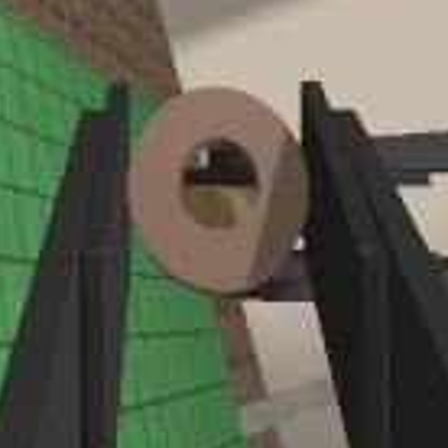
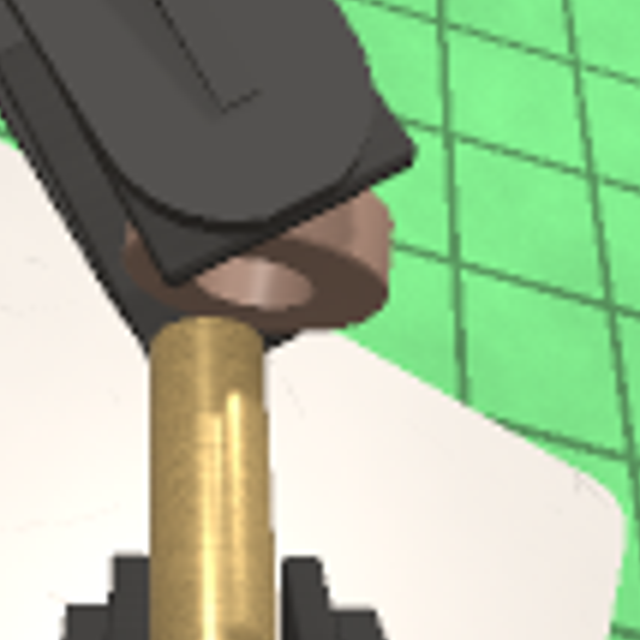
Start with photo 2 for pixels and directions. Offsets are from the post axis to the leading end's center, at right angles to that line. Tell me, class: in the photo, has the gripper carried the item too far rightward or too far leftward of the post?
It has carried it too far rightward.
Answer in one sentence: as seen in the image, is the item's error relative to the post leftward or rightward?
Its error is rightward.
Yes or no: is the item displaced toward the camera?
Yes
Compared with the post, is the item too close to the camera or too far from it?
Too close
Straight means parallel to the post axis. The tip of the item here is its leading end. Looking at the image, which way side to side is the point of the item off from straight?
Left
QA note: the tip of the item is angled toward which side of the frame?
Left
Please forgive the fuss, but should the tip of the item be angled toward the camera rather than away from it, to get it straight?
Yes
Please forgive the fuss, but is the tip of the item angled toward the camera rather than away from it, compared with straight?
No
